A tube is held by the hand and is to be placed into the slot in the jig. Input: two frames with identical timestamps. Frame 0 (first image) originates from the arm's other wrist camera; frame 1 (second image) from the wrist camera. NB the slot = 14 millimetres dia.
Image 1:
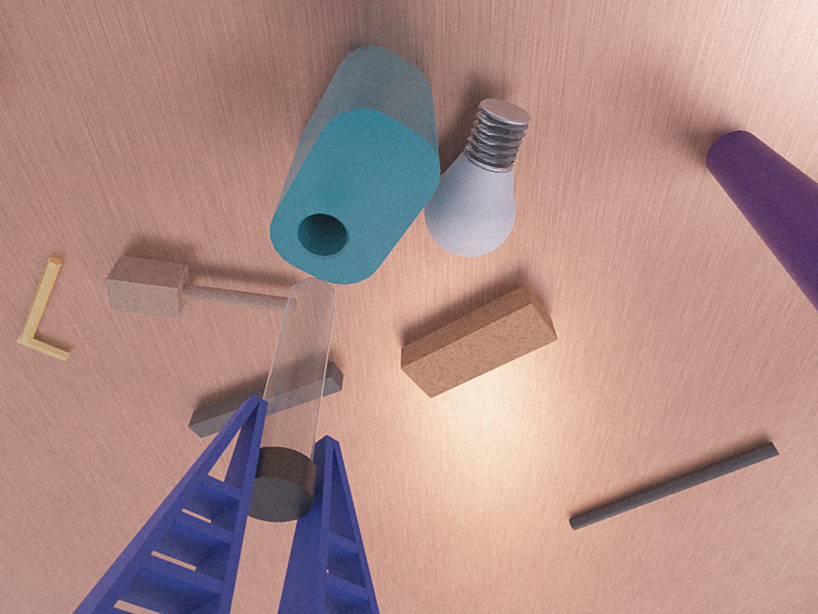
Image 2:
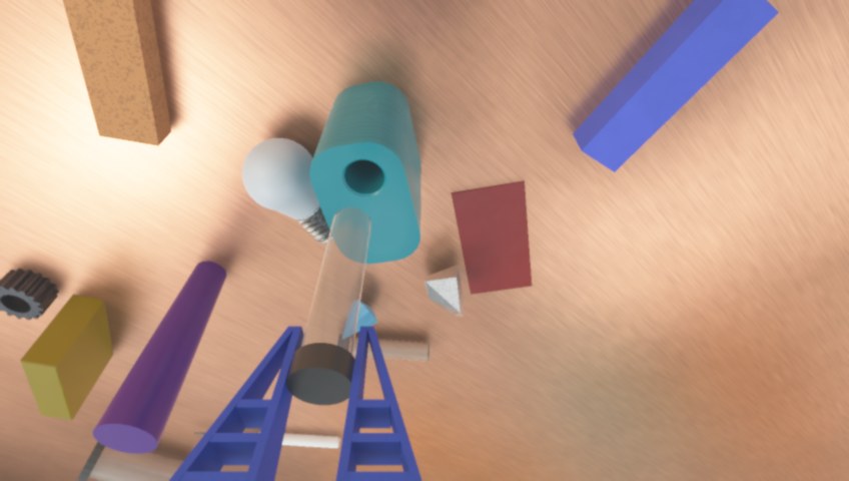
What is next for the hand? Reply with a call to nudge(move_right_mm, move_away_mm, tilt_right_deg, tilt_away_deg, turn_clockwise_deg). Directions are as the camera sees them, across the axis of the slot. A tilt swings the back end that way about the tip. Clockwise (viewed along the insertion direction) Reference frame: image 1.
nudge(-0.8, -0.8, 0, 0, 0)
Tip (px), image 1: (313, 294)
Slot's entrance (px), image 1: (322, 236)
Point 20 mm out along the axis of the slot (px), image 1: (313, 279)
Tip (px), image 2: (352, 221)
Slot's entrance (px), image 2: (364, 178)
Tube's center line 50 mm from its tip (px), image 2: (325, 358)
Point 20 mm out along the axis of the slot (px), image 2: (358, 212)
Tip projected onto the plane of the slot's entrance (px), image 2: (361, 177)
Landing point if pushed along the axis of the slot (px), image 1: (324, 239)

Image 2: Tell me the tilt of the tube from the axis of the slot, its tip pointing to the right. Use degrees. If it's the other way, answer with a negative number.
0

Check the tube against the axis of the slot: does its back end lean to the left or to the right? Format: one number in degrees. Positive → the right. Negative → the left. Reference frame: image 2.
0
